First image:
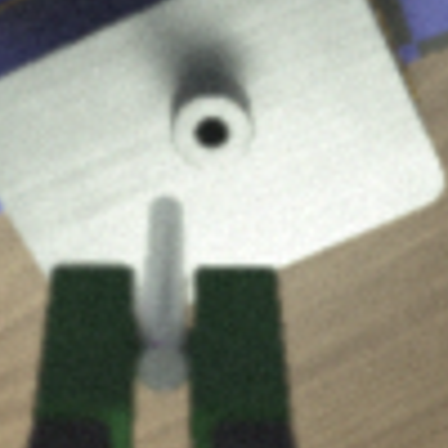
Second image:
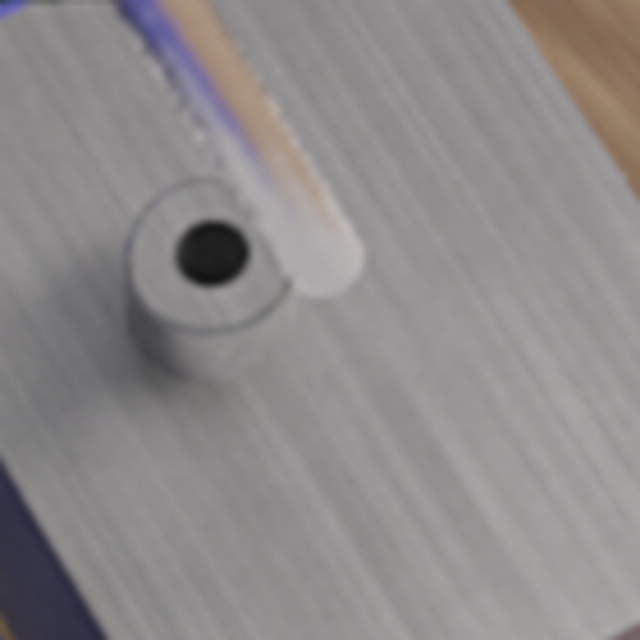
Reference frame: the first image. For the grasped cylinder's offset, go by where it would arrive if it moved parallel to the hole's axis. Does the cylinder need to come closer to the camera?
Yes.

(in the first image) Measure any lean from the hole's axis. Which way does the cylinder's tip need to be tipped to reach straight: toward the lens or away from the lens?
Toward the lens, by 18°.

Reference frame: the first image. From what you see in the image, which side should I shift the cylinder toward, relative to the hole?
The right
